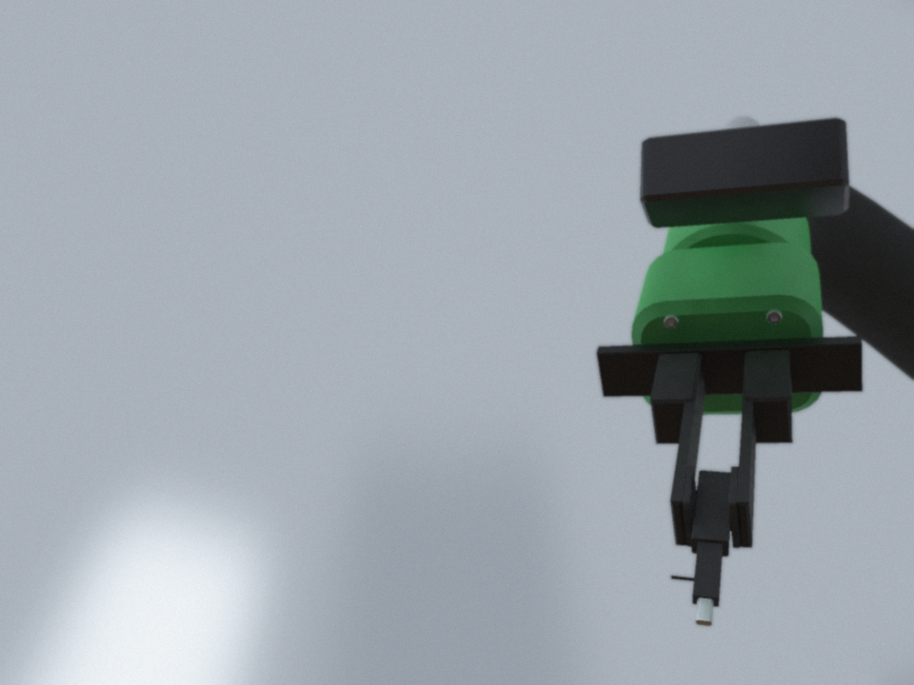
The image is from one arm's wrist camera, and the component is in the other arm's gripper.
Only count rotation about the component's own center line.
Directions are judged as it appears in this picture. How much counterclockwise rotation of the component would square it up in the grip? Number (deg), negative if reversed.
5
